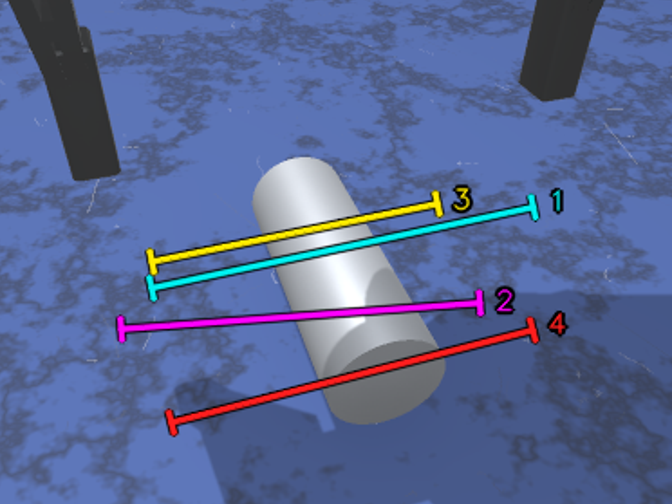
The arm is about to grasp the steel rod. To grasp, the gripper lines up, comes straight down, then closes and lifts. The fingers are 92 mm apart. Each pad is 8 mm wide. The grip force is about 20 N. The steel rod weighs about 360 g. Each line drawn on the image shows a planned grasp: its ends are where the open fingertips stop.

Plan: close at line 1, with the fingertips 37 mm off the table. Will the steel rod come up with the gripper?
No
